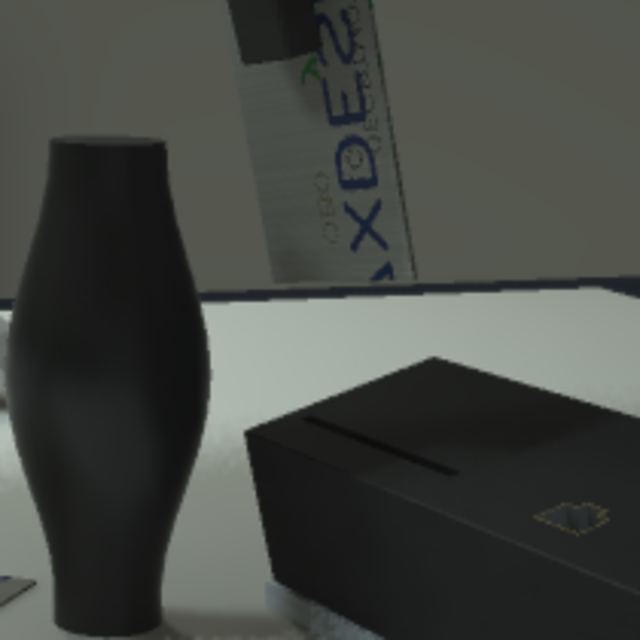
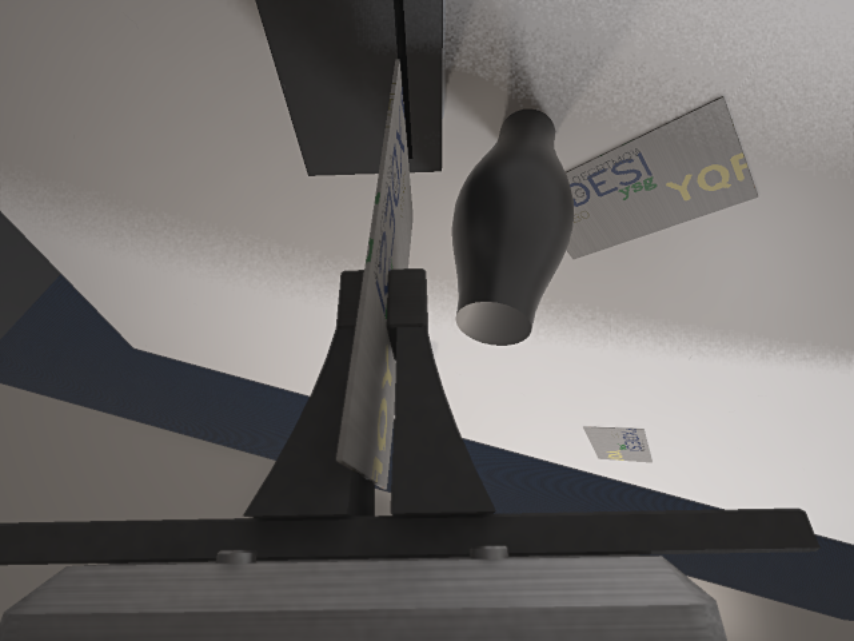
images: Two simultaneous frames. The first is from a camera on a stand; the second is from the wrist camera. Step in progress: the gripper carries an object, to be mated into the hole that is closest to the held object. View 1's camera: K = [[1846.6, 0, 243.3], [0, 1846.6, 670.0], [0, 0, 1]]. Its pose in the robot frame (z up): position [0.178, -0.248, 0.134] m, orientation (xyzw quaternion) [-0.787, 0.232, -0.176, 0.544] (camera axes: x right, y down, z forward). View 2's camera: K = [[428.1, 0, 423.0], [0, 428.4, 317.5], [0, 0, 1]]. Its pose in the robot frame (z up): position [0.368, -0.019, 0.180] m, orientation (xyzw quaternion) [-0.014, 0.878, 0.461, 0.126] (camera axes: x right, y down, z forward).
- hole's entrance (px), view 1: [376, 444]
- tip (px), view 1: [341, 281]
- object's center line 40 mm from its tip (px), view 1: [305, 75]
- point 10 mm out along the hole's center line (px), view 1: [369, 399]
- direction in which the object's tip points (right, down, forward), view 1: [0.19, 0.94, 0.29]
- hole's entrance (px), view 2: [403, 83]
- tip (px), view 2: [406, 153]
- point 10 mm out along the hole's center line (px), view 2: [403, 100]
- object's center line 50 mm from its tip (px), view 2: [387, 313]
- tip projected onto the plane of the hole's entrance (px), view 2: [407, 87]
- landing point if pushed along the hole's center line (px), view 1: [368, 444]
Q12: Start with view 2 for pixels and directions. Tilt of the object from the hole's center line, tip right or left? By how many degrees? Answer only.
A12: right, 4°
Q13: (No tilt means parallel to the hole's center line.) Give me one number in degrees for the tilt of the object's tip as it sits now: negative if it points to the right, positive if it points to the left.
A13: -4°
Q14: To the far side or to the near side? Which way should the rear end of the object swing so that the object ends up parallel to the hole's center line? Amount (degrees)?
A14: near side, 9°
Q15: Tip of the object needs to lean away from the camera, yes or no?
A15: Yes
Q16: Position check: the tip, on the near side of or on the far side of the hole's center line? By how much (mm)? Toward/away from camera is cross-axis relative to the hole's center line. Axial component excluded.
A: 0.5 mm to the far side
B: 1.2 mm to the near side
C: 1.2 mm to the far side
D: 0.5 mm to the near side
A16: C
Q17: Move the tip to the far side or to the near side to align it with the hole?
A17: near side
